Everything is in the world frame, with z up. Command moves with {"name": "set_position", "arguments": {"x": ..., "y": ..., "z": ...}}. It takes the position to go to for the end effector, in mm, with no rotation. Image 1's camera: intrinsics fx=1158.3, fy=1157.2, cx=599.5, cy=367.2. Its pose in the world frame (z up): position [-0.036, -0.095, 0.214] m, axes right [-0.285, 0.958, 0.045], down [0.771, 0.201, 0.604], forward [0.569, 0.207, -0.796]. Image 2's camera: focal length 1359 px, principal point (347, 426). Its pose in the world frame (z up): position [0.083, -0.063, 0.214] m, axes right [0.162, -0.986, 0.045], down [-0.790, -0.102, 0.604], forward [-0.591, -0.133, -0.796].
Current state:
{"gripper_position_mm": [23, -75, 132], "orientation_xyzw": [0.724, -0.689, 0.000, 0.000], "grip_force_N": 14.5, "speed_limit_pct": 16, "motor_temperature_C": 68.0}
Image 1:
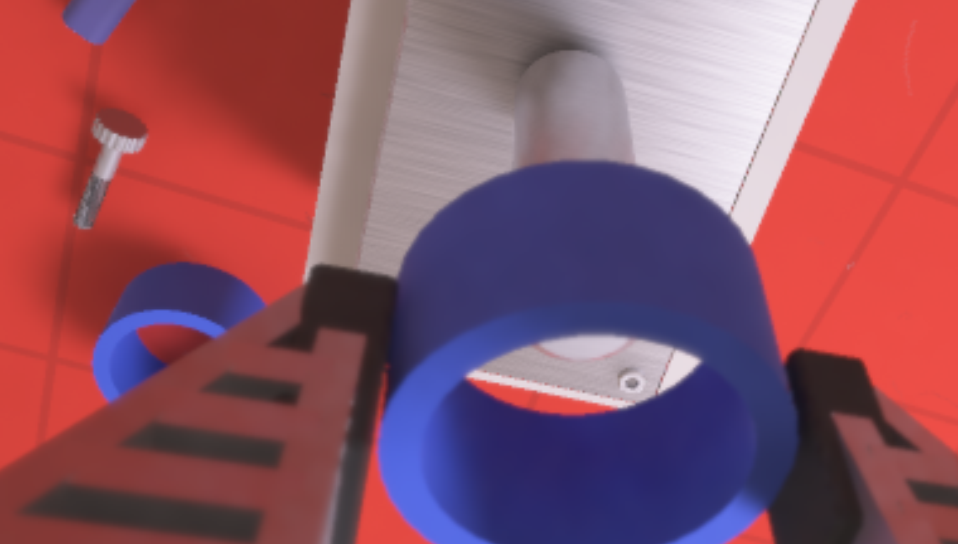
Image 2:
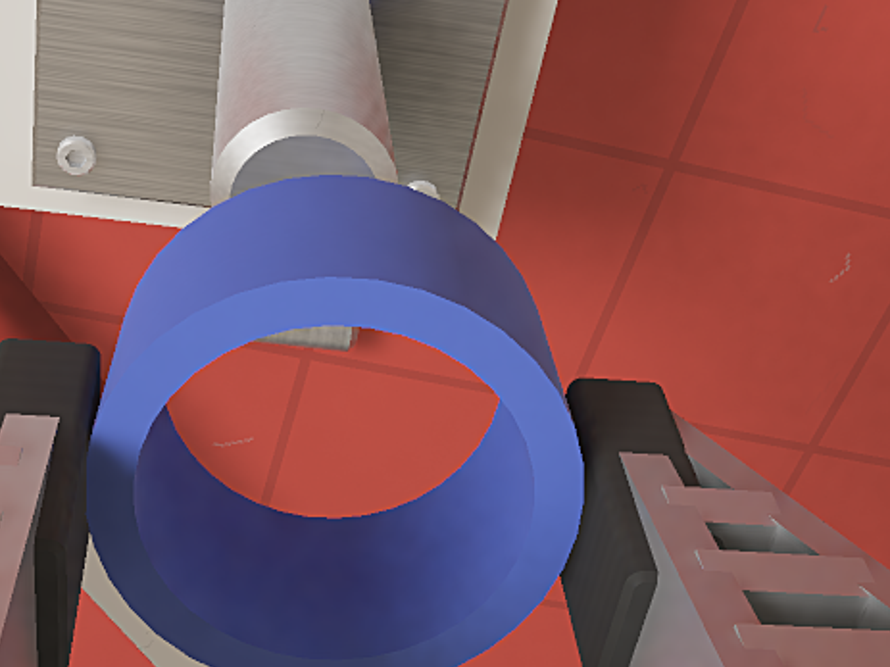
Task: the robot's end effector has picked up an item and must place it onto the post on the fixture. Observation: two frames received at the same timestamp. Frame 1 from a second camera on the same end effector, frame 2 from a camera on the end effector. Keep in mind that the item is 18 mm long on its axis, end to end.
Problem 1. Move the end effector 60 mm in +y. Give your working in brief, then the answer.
Now at [23, -75, 132]
Move by [0, 60, 0]
x: 23 + 0 = 23
y: -75 + 60 = -15
z: 132 + 0 = 132
Answer: {"name": "set_position", "arguments": {"x": 23, "y": -15, "z": 132}}

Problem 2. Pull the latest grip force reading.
14.5 N
